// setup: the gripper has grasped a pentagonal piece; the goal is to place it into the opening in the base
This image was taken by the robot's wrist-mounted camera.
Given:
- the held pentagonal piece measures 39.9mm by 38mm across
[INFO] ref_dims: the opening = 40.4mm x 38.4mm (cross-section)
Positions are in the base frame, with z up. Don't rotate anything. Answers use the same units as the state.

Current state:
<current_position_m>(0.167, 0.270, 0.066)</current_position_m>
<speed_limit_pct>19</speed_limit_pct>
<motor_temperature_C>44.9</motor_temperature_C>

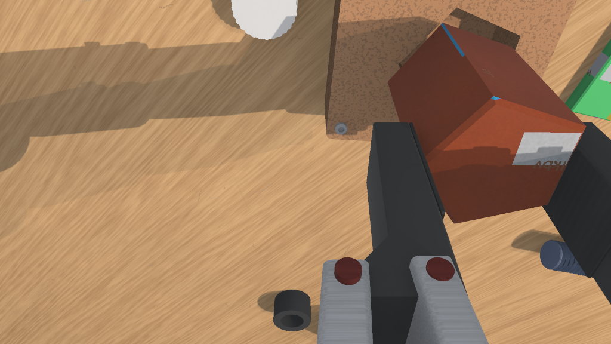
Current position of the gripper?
(0.167, 0.270, 0.066)

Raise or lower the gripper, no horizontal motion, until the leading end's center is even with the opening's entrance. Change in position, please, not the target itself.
(0.000, 0.000, -0.006)
